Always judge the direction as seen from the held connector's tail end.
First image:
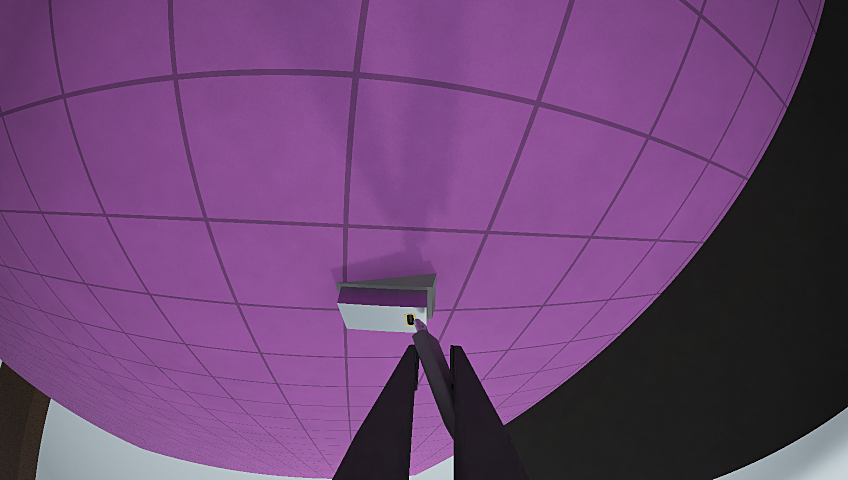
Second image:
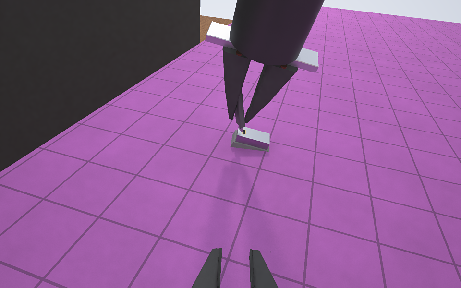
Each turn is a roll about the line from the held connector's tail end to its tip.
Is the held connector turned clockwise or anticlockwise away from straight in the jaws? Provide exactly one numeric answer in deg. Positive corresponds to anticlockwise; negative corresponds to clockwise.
26
